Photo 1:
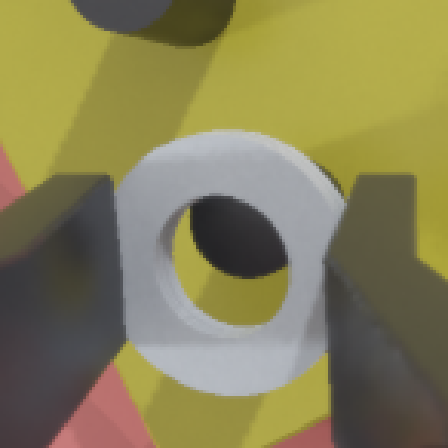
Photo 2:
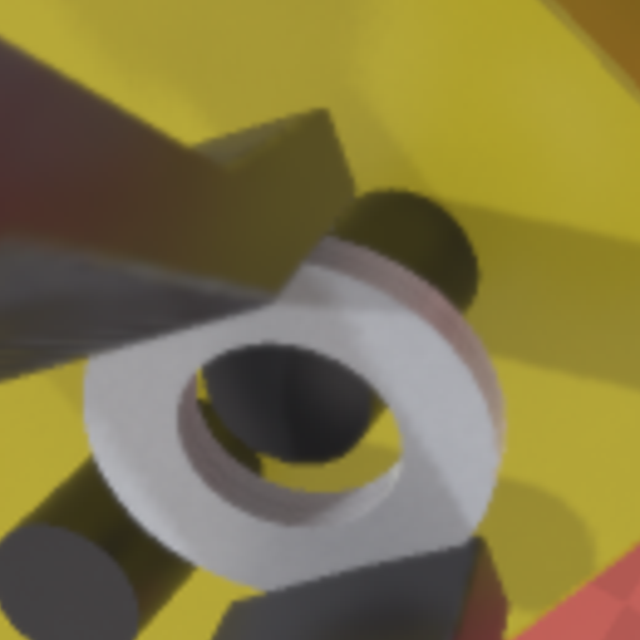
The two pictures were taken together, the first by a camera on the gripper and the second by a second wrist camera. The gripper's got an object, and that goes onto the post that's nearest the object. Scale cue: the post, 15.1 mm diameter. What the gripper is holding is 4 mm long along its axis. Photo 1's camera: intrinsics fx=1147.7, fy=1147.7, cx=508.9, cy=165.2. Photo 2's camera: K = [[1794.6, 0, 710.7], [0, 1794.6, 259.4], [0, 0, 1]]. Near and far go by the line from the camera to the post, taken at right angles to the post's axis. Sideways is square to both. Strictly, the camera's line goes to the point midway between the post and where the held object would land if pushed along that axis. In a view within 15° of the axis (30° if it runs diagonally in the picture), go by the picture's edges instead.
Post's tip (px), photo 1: [247, 219]
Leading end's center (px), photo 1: [237, 258]
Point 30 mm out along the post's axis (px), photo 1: [161, 239]
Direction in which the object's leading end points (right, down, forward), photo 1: [0.20, -0.15, 0.97]
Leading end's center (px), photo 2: [305, 404]
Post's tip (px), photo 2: [286, 385]
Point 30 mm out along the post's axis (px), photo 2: [83, 598]
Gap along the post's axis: 5 mm
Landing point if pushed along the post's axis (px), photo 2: [331, 375]
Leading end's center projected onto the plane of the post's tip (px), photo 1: [249, 254]

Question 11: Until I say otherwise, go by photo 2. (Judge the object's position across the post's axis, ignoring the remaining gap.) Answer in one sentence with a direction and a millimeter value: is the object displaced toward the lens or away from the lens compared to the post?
It is displaced 4 mm toward the lens.

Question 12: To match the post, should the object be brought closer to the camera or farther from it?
Farther

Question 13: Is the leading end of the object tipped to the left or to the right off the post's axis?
Left

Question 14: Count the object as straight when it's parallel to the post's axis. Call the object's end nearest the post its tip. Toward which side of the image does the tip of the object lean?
Left
